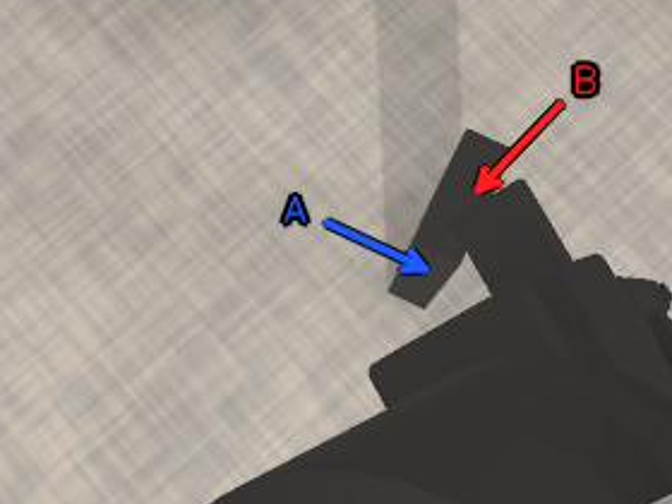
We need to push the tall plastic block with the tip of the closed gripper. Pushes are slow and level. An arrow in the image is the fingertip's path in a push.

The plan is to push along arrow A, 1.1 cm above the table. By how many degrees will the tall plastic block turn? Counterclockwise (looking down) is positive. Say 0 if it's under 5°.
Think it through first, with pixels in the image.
The push goes from (327, 223) to (424, 268).
In the image, it goes mostly right.
The center of mass is at (443, 228). Projected to the push's height, it's at (430, 249).
The push's line passes below the center of mass.
Pushing right, below the center of mass, turns it counterclockwise.
Answer: 53
